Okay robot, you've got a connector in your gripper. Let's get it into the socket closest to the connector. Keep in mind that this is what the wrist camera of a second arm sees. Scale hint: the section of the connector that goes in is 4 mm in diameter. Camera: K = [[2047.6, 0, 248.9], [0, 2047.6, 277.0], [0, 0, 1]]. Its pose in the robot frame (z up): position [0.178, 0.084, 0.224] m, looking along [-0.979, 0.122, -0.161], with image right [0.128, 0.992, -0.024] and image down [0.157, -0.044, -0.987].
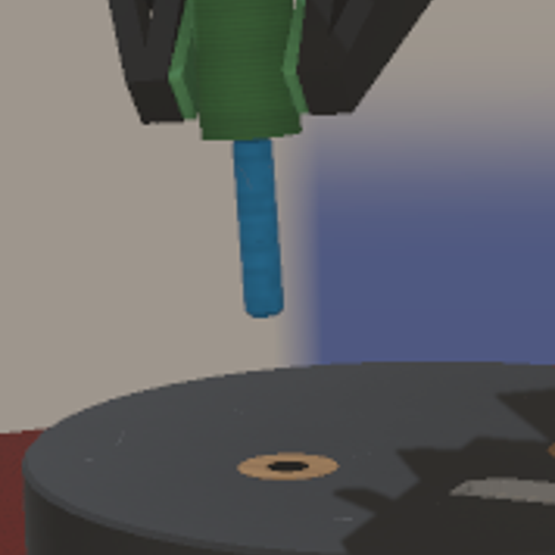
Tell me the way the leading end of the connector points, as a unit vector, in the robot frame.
[0.02, 0.05, -1.00]

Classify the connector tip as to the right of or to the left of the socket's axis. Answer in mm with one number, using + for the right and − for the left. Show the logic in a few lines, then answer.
Leading end at [264, 315], socket at [287, 466]
Gap along the axis ≈ 14.8 mm
Pushed straight in, it lands at [268, 459]
Its miss has a component of 19.4 px to the left
Scale that way ≈ 9.98 px/mm
Offset = 19.4 / 9.98 = 1.9 mm
=> -1.9

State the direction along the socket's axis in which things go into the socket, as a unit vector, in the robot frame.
[0.00, 0.00, -1.00]

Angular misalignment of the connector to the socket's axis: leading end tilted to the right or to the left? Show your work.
Leading end at [264, 315]
30 mm back along its center line: [242, 12]
If it were straight, that would be at [257, 12]
The difference has a component of 15.3 px to the left
At about 10.26 px/mm, that's 15.3 / 10.26 = 1.5 mm
Its top leans asin(1.5 / 30) = 3° that way, so its leading end points to the right
=> right

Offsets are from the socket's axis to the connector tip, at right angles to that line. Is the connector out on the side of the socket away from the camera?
Yes

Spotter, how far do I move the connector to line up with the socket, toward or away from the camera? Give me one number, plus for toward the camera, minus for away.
+3.0 mm

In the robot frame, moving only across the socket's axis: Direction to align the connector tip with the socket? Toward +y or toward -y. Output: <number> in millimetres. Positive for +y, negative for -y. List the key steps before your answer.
Move to the right ≈ 1.9 mm, along [0.14, 0.99, 0.00]
Move further from the camera ≈ -3.0 mm, along [-0.99, 0.14, 0.00]
y: 1.9 × 0.99 + -3.0 × 0.14 = 1.5 mm
=> 1.5

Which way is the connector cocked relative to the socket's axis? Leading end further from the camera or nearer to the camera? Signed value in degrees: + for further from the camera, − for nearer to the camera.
-1
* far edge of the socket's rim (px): [287, 461]
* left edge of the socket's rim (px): [266, 467]
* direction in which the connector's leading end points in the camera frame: [0.07, 0.99, 0.15]
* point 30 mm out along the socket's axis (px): [281, 166]
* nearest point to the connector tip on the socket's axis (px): [284, 320]
